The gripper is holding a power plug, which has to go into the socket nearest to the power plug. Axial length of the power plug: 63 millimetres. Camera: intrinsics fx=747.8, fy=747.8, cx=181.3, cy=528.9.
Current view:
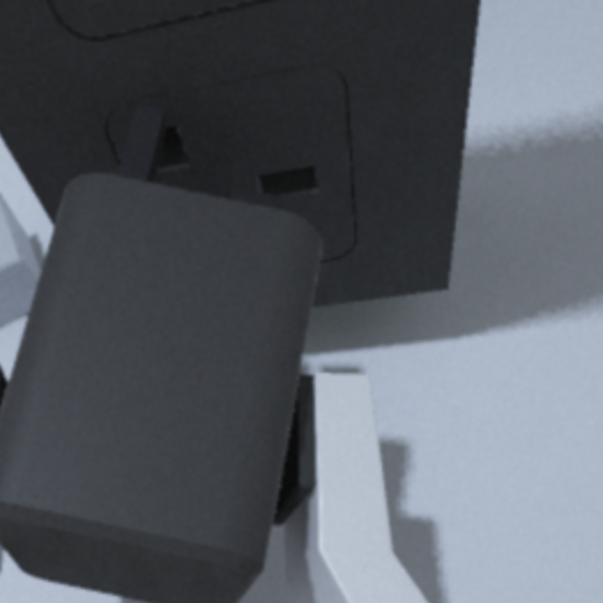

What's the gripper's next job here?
Swing the power plug's back end 10° right and 3° to the near side, pivoting on its tip. Turn it 18° counterclockwise, as seen from its back end. Move the power plug 5.1 mm right and 4.0 mm to the far side. Then guide it straight in.

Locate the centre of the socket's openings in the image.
(241, 191)

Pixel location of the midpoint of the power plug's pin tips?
(209, 188)

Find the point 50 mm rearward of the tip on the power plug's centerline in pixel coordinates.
(140, 485)

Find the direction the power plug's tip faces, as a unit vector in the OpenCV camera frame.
[0.20, -0.94, 0.26]

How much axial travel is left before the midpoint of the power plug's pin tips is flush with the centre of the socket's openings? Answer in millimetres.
3.0 mm

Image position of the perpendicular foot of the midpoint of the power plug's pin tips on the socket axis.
(241, 206)

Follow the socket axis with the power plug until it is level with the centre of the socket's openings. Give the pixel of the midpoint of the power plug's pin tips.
(210, 173)

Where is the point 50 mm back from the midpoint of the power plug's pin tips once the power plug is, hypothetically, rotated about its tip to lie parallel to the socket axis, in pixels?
(204, 483)
